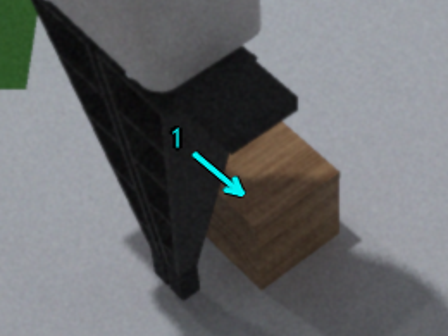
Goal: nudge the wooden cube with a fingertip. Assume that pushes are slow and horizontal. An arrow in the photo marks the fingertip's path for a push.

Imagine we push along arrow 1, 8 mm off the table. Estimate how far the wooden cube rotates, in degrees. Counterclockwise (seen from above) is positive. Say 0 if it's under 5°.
0
